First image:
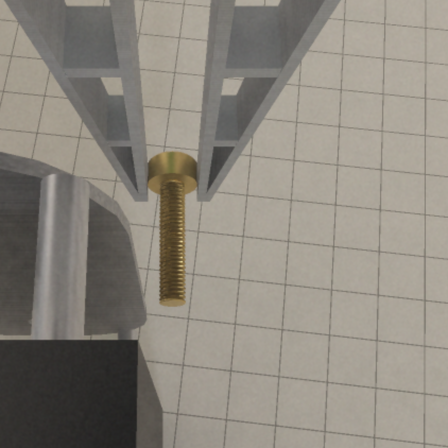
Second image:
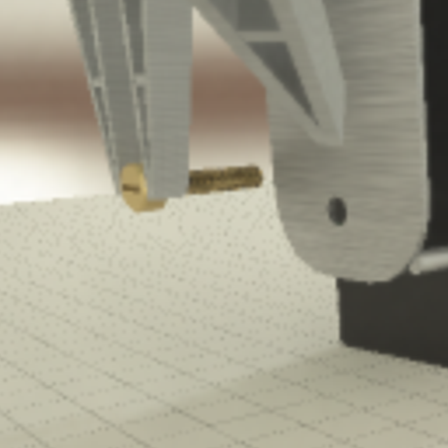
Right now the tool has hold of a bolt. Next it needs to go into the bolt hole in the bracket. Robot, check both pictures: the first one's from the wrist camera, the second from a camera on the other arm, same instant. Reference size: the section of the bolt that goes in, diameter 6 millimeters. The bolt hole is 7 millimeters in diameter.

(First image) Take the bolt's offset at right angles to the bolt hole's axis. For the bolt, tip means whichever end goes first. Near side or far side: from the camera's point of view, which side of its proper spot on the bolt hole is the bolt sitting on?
Near side

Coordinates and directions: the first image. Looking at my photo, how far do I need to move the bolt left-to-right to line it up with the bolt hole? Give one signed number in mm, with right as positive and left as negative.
-28.7 mm
